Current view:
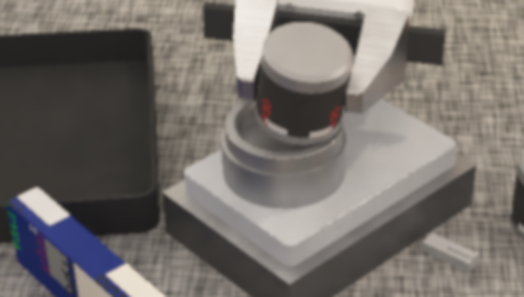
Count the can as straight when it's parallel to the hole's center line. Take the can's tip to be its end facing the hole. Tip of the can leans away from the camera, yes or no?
Yes
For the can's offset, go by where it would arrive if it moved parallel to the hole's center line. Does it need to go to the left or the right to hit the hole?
left
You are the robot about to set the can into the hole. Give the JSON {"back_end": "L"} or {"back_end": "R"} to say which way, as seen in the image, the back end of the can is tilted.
{"back_end": "R"}
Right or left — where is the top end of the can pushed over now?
It is pushed over to the right.
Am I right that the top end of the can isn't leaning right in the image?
No
